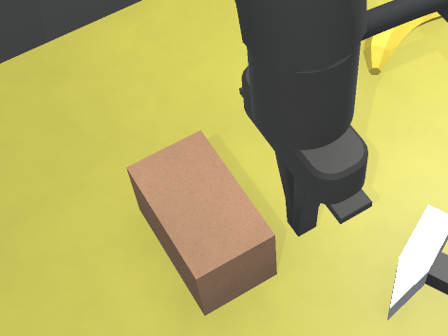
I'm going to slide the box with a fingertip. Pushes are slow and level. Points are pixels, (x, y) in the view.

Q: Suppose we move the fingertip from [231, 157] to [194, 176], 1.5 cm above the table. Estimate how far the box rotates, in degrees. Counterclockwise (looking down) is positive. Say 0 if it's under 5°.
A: 16
